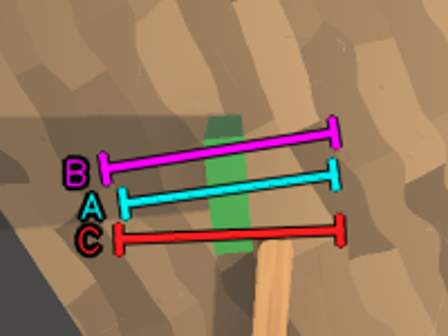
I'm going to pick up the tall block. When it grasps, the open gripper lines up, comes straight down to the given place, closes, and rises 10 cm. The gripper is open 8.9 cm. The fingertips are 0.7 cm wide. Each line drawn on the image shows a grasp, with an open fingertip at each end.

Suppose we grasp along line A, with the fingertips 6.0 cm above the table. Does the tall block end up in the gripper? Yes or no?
Yes
